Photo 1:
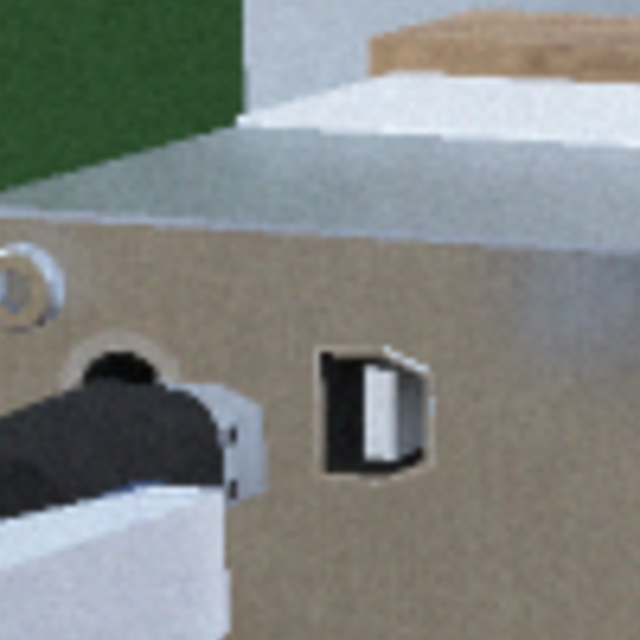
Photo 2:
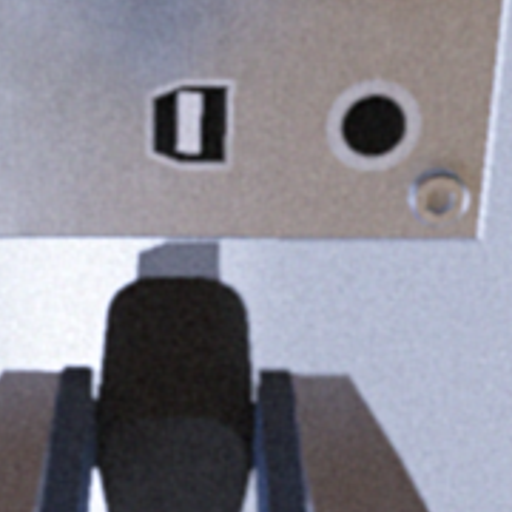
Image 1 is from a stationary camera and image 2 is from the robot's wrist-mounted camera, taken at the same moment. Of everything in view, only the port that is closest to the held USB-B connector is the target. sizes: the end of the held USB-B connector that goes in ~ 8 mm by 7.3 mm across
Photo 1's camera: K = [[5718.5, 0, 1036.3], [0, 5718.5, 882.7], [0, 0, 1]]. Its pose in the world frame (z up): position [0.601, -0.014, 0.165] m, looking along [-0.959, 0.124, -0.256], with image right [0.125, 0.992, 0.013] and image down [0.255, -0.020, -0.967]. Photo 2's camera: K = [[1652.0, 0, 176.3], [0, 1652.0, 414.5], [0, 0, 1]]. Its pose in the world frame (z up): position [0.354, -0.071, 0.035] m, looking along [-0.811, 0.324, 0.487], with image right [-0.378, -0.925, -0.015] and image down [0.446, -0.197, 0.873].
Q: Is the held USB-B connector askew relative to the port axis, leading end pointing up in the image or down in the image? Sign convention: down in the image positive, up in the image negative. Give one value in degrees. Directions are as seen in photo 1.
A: -1
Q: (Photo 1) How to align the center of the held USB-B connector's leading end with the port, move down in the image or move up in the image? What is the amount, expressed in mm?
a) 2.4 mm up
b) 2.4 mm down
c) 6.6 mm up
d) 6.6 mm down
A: b
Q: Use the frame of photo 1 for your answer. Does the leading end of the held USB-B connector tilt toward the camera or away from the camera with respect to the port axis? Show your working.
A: Leading end at (213, 444)
20 mm back along its center line: (88, 499)
If it were straight, that would be at (77, 499)
The difference has a component of 9.5 px toward the camera
At about 14.32 px/mm, that's 9.5 / 14.32 = 0.7 mm
Its tail end leans asin(0.7 / 20) = 2° that way, so its leading end points away from the camera
So: away
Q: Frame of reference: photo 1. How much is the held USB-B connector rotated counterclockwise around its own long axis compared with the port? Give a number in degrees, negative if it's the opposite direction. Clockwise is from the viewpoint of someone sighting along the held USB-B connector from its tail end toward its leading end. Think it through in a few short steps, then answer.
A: Across its leading end, its midline runs from (211, 384) to (214, 505)
Matched to the port, that would run from (211, 384) to (214, 505)
So it's rolled about 0°
So: 0
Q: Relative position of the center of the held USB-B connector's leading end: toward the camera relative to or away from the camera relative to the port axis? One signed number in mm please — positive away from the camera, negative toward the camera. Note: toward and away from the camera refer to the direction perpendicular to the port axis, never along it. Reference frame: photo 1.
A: -3.4
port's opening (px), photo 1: (374, 416)
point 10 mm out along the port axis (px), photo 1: (316, 440)
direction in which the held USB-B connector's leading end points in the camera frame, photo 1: [0.25, -0.24, 0.94]
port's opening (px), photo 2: (189, 125)
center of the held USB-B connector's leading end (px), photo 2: (177, 280)
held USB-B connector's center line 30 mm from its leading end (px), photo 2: (174, 450)
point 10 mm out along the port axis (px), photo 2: (193, 158)
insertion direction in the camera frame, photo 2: [-0.03, -0.49, 0.87]
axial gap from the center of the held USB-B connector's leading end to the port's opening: 31.4 mm
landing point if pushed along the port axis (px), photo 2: (169, 156)
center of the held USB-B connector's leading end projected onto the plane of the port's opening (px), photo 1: (400, 368)
